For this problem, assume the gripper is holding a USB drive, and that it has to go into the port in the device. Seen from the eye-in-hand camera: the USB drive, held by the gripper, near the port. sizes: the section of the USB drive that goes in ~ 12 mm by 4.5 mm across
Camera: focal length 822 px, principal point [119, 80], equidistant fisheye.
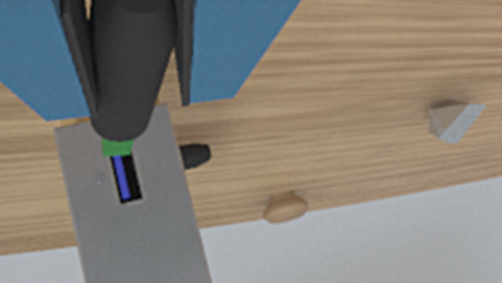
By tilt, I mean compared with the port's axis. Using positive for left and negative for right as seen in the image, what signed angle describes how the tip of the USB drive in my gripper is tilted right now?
7°
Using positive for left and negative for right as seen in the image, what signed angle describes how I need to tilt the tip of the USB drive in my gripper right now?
-7°
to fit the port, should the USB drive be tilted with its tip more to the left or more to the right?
right
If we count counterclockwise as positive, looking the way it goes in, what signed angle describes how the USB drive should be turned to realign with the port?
6°
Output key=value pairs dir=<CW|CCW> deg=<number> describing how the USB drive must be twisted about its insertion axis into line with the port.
dir=CCW deg=6
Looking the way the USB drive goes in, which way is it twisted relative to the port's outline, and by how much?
Clockwise, 6°
